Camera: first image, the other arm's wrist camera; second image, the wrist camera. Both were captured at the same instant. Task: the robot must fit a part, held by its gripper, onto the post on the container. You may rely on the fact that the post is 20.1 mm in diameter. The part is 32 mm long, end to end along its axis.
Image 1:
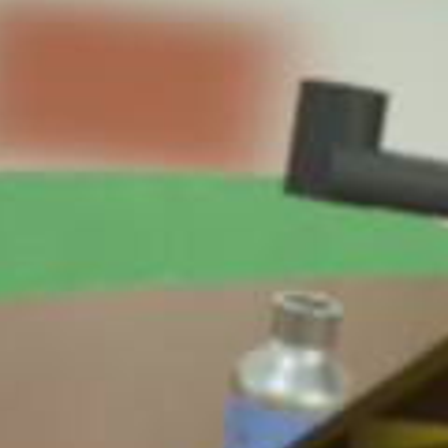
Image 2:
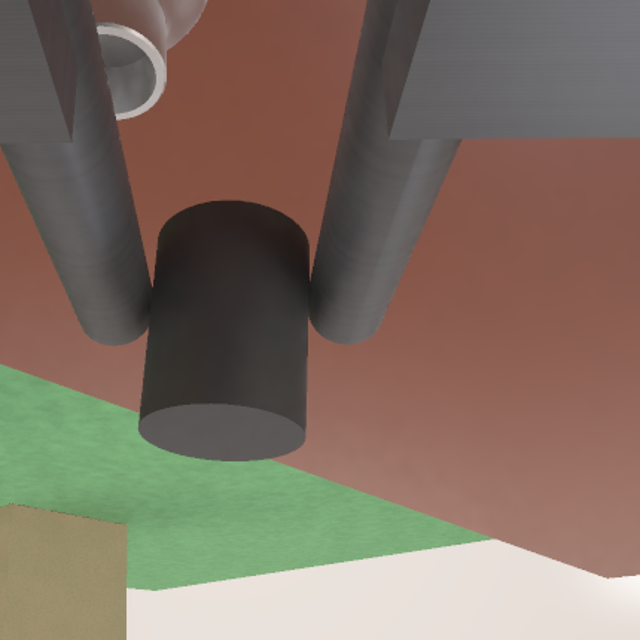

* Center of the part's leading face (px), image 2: [233, 249]
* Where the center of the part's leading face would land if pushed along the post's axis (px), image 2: [225, 86]
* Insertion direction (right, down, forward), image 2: [-0.04, -0.95, 0.32]

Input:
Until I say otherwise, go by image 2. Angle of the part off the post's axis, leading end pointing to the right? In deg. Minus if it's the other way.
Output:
5.6

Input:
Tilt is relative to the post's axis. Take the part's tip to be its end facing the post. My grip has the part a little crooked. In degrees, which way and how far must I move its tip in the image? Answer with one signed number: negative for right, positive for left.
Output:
5.6°
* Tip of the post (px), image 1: [308, 302]
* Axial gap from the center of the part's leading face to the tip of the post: 0.034 m

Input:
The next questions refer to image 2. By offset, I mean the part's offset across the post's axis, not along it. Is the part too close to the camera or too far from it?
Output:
Too far

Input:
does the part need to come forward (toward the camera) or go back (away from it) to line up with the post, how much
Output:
forward, 2 mm
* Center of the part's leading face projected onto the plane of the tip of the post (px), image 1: [305, 318]
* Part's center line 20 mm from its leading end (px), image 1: [338, 129]
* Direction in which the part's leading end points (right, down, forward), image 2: [0.06, -0.95, 0.32]
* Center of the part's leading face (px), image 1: [326, 201]
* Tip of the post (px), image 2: [108, 76]
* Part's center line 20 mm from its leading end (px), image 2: [226, 361]
